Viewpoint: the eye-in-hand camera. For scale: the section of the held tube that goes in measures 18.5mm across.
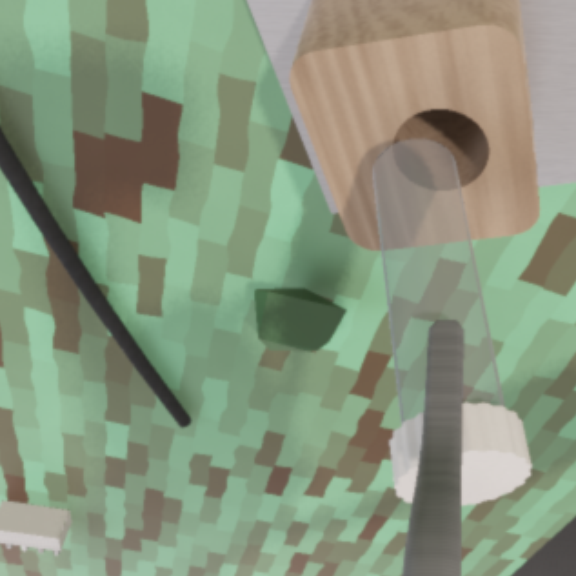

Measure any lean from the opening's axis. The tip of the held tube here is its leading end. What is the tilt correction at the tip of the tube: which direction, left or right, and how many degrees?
Right, 10°
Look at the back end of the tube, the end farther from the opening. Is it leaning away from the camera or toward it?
Away
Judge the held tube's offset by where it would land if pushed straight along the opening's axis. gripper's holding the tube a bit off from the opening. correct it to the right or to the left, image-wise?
to the right
